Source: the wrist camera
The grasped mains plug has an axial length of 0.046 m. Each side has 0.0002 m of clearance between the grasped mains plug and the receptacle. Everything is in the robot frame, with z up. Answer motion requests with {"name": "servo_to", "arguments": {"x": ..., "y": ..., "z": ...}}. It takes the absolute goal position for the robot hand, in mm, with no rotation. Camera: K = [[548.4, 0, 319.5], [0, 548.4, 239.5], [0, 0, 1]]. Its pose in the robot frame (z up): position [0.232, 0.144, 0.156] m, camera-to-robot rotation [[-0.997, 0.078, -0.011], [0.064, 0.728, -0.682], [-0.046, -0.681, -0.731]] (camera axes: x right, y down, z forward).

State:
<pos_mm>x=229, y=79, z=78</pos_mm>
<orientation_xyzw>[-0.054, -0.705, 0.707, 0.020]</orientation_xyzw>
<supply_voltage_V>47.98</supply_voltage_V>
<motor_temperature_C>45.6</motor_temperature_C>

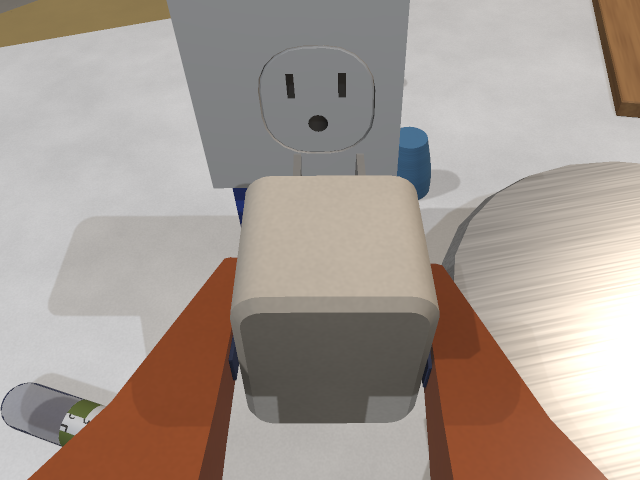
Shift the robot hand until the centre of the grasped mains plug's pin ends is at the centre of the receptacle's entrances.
{"name": "servo_to", "arguments": {"x": 230, "y": 49, "z": 78}}
